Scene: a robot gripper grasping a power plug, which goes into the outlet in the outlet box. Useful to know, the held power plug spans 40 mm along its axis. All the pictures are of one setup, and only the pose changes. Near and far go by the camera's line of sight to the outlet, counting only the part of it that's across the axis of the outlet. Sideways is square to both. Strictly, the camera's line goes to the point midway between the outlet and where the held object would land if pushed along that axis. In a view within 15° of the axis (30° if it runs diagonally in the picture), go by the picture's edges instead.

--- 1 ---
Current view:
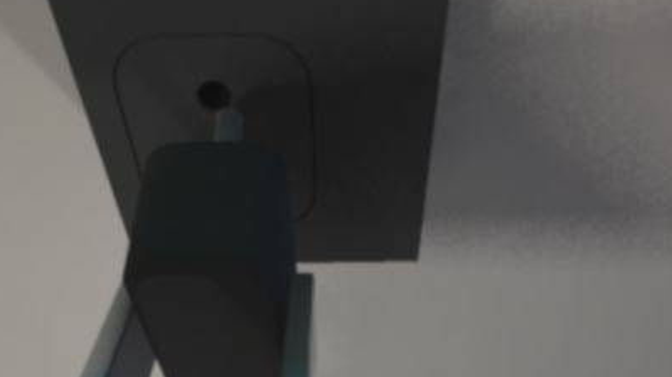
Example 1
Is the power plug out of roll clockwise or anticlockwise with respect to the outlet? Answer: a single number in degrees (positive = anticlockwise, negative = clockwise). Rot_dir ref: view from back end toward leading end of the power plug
0
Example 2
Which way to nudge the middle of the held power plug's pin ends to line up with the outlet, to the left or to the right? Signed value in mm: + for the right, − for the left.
-3.0
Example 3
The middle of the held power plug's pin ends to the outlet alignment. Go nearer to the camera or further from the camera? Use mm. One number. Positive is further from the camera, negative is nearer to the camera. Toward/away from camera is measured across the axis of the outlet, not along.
-0.2
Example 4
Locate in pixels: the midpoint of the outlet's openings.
(222, 143)

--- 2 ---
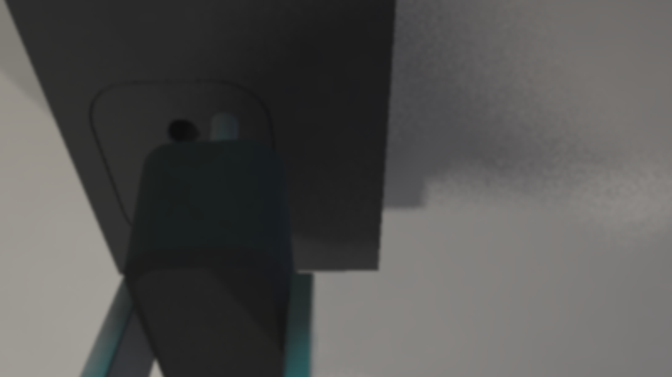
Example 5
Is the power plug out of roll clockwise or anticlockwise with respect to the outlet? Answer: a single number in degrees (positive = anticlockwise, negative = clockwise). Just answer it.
0
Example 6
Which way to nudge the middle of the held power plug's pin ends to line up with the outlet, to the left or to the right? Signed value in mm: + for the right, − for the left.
-7.2
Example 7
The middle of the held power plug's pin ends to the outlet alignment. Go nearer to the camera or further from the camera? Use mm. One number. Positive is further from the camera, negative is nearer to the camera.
10.3
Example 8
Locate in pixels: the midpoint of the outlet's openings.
(192, 172)

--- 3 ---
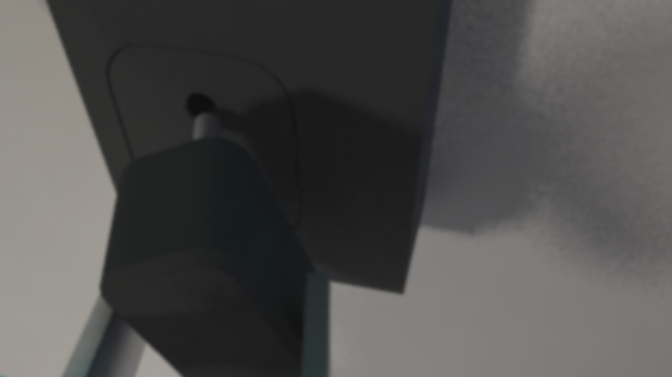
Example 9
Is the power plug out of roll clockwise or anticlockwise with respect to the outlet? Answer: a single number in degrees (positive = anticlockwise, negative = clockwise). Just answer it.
18
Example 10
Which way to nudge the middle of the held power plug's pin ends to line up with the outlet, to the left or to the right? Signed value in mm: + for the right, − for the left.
-4.4
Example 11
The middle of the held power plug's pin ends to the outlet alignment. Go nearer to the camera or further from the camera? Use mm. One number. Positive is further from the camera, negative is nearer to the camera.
2.1
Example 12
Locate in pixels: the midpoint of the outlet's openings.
(209, 152)

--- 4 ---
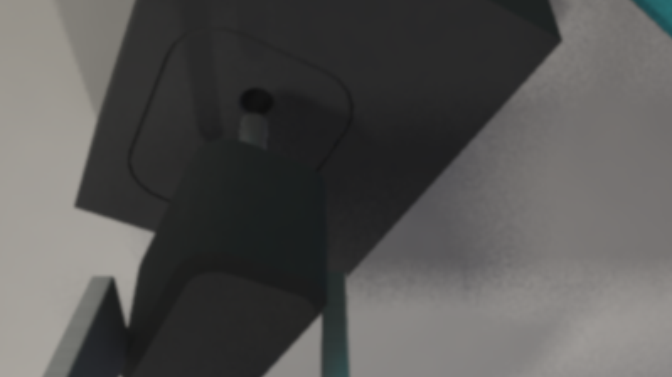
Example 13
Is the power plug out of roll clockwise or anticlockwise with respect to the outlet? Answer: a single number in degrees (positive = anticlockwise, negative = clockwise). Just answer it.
0
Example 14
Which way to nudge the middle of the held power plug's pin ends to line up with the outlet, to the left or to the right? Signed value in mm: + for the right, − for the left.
0.2
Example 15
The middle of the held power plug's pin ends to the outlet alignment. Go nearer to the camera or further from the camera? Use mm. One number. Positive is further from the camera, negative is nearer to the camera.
-0.1
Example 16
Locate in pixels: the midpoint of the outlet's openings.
(236, 141)

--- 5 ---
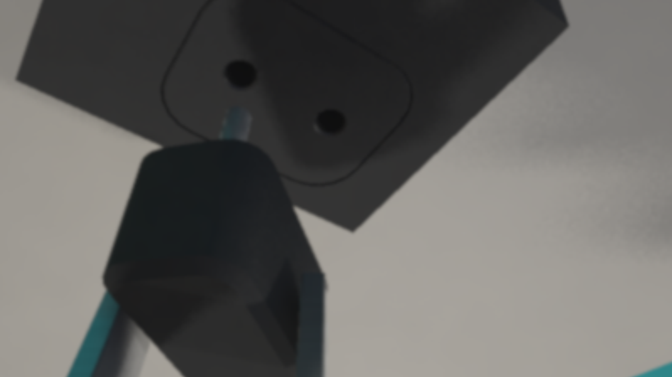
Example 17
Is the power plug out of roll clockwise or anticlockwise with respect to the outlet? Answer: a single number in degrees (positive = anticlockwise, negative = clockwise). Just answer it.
-41
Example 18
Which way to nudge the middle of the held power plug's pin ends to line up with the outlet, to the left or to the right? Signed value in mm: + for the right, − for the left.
4.5
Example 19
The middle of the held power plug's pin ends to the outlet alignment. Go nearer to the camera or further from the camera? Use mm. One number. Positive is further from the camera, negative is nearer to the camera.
-3.7
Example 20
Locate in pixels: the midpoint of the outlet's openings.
(286, 100)

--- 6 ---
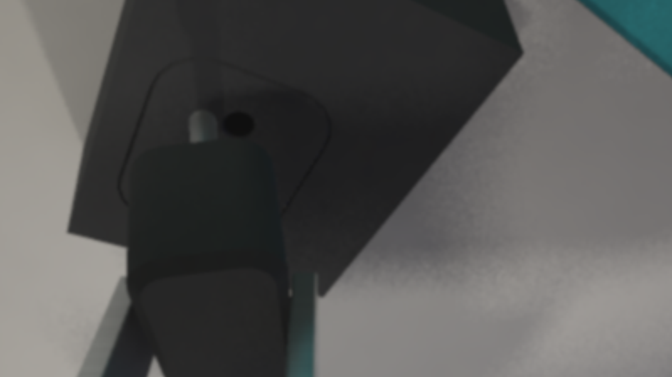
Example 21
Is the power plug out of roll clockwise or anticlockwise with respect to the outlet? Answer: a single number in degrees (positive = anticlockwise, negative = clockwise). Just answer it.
28
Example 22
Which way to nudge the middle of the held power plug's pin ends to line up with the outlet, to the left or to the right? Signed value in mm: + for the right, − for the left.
1.7
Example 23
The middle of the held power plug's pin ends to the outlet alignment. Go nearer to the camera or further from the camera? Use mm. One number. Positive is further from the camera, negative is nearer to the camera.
5.4
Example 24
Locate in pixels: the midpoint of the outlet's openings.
(221, 162)

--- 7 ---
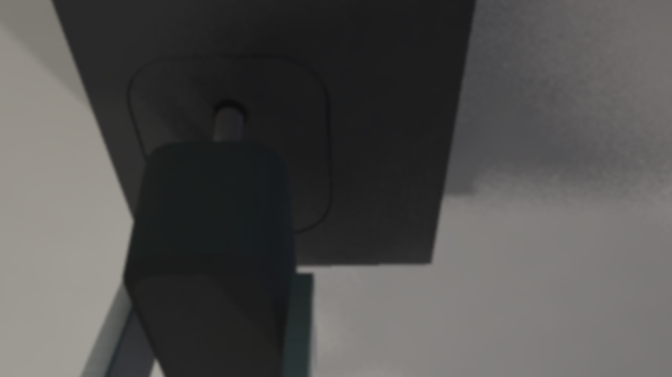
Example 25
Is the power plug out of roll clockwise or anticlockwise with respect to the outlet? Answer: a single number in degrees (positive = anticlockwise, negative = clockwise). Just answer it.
0
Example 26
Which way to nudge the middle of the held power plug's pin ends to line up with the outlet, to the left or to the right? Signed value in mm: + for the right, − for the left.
0.0
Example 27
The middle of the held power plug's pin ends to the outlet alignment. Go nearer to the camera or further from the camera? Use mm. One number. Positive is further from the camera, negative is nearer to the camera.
0.0
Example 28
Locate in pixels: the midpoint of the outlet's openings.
(237, 157)

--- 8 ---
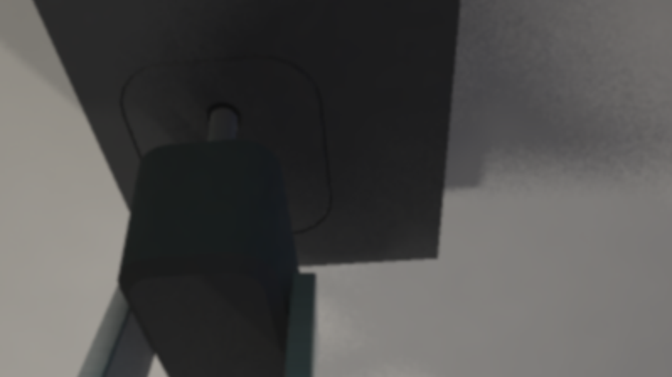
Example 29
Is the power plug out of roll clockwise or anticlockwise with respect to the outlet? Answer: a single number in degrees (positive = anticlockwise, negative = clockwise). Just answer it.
0
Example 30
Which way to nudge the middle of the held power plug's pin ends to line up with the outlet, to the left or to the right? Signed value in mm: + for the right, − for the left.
-0.1
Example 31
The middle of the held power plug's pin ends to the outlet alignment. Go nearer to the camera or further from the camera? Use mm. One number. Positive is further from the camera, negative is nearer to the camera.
0.4
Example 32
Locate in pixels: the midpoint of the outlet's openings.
(234, 160)
